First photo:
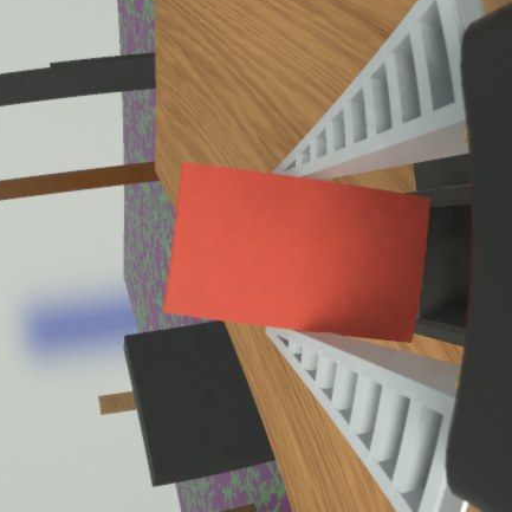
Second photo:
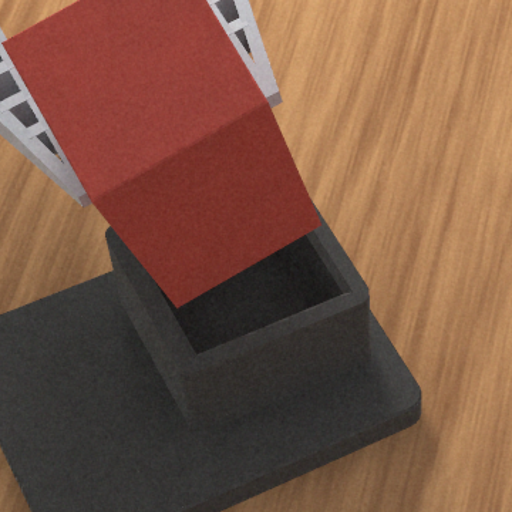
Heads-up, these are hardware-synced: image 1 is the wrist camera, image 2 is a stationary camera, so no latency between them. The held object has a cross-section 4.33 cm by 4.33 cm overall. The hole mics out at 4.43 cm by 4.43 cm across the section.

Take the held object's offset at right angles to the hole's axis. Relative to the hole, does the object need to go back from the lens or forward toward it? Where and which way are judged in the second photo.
Back from the lens, 2 mm.
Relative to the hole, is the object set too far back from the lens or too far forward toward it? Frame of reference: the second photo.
Too far forward toward the lens, 2 mm.
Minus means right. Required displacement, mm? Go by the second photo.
-4 mm
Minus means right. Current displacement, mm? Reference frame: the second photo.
4 mm
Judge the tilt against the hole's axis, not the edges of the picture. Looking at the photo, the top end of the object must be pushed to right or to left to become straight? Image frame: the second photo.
right
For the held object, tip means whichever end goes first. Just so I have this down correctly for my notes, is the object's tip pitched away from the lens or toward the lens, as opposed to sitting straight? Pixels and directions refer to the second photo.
Away
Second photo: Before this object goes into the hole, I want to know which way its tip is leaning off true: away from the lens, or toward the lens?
Away from the lens
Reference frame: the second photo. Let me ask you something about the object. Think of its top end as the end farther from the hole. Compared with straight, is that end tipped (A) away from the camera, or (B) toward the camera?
B
